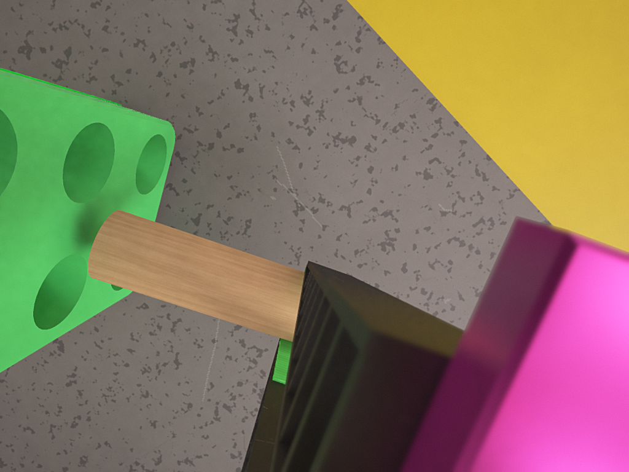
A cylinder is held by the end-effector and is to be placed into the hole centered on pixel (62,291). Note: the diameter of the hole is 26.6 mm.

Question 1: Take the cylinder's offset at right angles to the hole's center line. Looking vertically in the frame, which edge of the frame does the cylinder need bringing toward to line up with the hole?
The bottom edge

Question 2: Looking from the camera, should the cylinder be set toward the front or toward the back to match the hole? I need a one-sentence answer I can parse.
It should be set toward the back.

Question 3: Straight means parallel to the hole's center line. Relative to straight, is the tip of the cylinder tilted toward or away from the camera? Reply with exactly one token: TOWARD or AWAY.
TOWARD

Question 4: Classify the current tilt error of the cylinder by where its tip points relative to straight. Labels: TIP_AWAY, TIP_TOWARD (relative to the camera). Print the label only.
TIP_TOWARD
